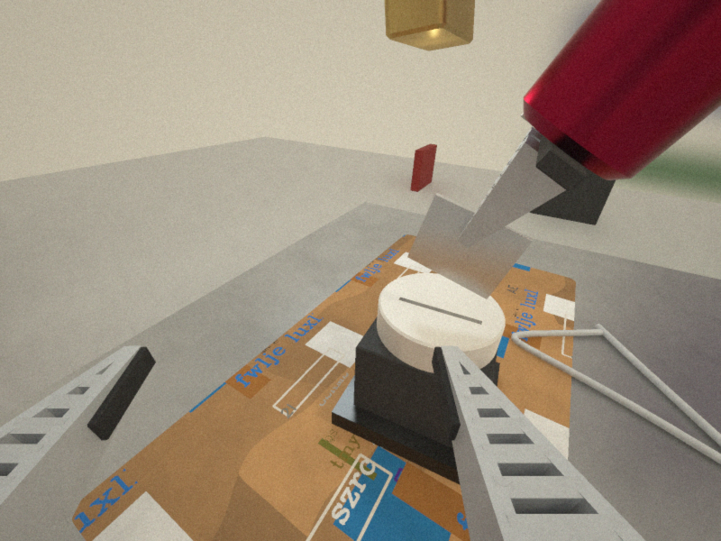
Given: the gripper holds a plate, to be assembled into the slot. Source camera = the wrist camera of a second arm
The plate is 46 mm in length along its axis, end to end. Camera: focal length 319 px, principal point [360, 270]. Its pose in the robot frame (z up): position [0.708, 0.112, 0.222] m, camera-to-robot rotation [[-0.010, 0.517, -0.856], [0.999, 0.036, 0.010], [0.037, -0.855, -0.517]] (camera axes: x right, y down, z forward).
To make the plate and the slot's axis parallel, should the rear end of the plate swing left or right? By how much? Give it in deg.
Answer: left, 15°
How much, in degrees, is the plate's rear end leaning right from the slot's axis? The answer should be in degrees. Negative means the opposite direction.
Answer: 15
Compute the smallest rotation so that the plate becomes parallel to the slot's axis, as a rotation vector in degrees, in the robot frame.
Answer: [11, -13, 0]
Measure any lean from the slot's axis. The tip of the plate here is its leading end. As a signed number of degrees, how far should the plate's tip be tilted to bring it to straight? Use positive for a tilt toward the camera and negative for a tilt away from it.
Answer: +9°
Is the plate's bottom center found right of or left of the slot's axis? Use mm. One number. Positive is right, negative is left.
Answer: 0
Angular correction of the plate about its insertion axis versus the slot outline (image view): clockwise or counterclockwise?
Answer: counterclockwise
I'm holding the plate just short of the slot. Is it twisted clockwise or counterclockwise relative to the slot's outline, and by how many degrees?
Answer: Clockwise, 2 degrees.
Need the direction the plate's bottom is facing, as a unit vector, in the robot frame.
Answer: [-0.22, -0.19, -0.96]
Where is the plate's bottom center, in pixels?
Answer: [446, 276]
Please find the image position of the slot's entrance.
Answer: [438, 310]
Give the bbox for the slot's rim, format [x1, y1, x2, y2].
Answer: [398, 296, 482, 324]
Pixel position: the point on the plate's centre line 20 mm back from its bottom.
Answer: [460, 252]
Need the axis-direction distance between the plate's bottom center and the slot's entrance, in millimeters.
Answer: 26 mm
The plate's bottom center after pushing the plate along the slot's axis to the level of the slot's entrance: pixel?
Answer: [439, 310]
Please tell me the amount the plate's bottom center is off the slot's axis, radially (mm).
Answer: 1 mm
